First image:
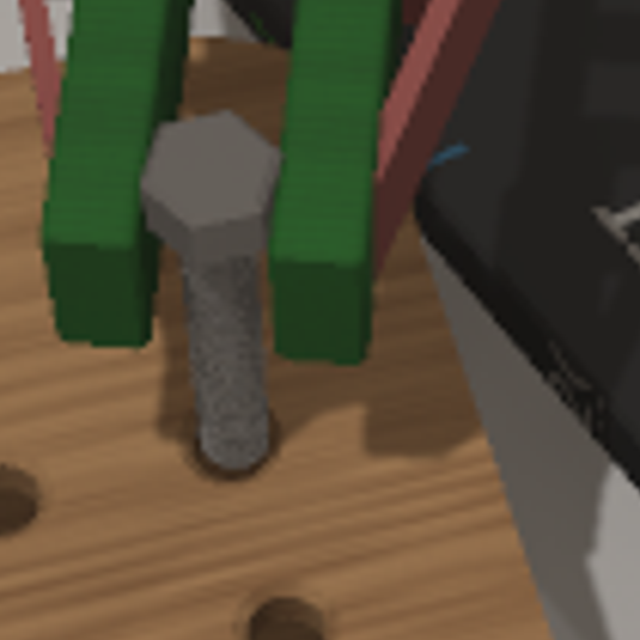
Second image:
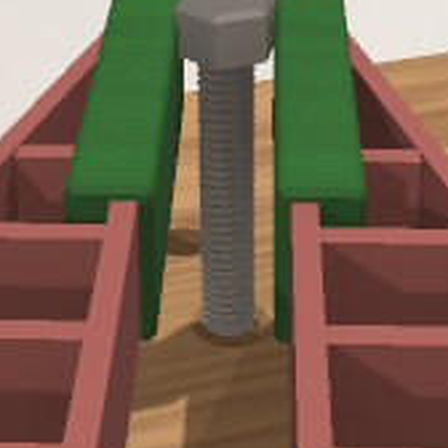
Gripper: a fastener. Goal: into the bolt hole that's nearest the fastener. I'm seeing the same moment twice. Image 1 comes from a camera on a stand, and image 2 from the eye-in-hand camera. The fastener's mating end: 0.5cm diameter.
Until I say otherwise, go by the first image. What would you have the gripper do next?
It's lined up and straight, so guide it straight in.
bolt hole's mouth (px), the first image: (230, 439)
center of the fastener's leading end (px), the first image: (234, 439)
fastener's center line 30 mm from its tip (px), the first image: (212, 185)
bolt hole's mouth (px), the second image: (231, 322)
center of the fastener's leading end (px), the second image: (228, 320)
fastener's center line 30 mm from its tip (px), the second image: (225, 20)
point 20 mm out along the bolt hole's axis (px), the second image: (231, 128)
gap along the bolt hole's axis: 0 mm
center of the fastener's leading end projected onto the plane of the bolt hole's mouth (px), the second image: (228, 322)
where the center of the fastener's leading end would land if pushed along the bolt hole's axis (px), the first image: (234, 440)
